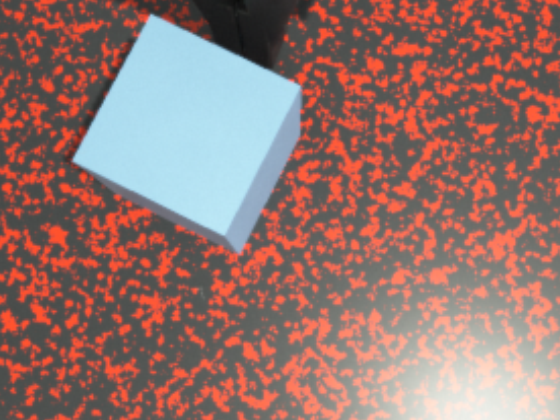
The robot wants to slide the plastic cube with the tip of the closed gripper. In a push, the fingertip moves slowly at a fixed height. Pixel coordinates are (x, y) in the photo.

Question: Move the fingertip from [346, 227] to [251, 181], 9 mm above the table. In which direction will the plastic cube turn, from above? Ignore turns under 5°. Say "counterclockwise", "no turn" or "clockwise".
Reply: no turn
